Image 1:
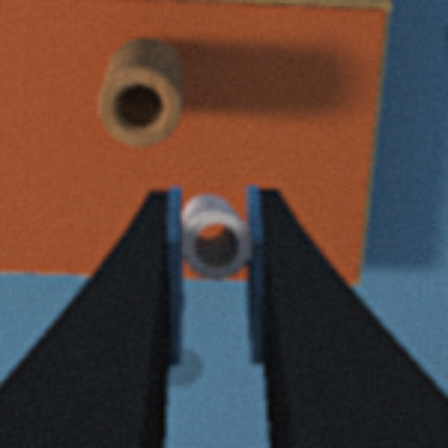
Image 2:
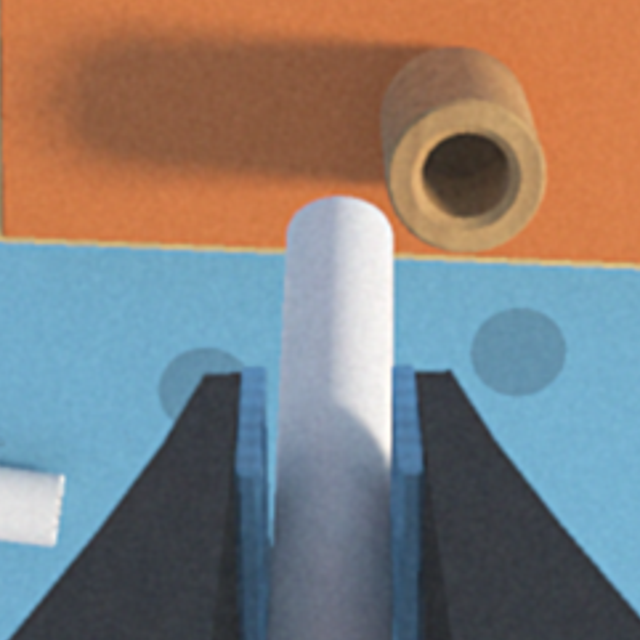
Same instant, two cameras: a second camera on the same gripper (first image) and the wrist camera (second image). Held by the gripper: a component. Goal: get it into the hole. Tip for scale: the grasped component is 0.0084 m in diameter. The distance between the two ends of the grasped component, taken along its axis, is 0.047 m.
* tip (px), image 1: (208, 220)
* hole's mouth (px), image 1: (140, 108)
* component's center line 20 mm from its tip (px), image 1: (211, 229)
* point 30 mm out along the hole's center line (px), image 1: (130, 169)
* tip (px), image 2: (339, 237)
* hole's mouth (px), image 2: (466, 178)
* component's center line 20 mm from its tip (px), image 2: (335, 413)
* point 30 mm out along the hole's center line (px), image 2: (488, 287)
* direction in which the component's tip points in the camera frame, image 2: [0.00, -0.69, 0.72]
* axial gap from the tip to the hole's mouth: 36 mm
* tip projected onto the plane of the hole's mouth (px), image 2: (335, 113)
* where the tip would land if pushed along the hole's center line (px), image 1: (208, 140)
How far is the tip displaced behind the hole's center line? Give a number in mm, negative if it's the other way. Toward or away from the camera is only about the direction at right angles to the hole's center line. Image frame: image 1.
5
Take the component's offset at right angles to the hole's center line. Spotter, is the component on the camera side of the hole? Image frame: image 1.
No
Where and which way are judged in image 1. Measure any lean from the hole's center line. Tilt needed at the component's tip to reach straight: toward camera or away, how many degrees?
Toward, 22°
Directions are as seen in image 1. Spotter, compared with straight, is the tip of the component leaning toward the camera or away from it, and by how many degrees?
Away from the camera, 22°
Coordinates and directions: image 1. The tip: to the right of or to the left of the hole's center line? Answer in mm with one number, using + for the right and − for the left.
13
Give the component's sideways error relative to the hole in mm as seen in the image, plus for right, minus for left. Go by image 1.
+13 mm
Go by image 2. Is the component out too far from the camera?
No
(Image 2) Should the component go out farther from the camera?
Yes
